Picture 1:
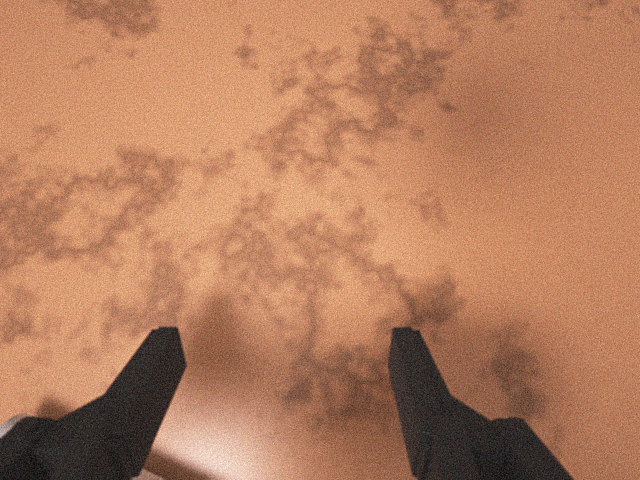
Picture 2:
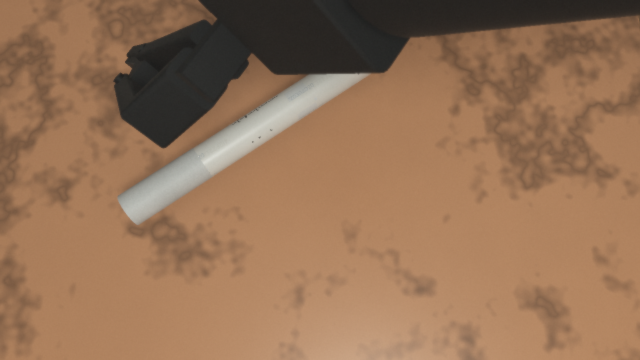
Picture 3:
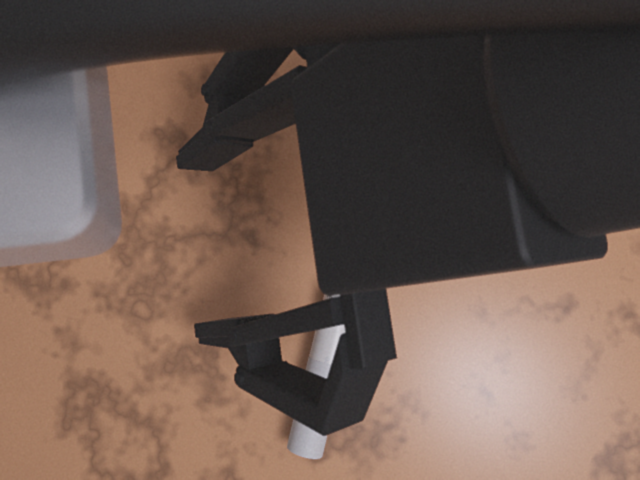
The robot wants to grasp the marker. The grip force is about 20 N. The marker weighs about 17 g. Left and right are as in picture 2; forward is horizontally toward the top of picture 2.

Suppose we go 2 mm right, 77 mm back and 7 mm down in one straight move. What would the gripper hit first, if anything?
The marker
